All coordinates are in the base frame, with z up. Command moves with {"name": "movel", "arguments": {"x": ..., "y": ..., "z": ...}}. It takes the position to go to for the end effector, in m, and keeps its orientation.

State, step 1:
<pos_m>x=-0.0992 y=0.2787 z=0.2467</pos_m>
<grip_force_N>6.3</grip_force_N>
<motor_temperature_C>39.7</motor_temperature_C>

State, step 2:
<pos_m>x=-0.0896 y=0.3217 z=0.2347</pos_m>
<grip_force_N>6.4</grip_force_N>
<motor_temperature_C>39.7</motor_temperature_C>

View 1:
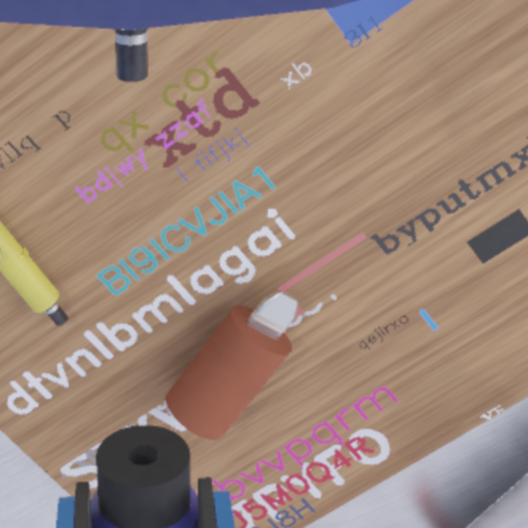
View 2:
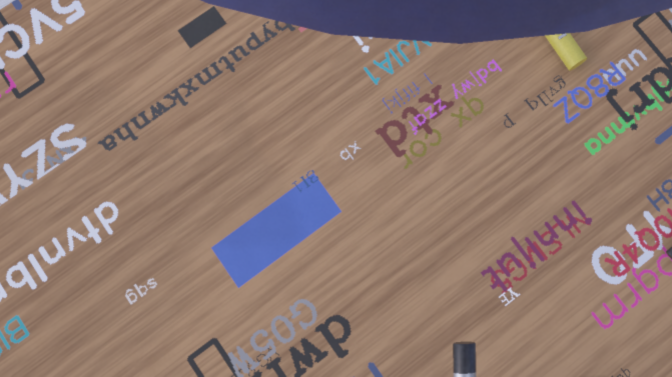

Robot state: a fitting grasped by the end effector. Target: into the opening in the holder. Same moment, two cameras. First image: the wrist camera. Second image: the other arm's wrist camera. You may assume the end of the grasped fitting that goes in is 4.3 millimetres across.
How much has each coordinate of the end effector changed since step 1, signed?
x=0.0096 y=0.0430 z=-0.0120
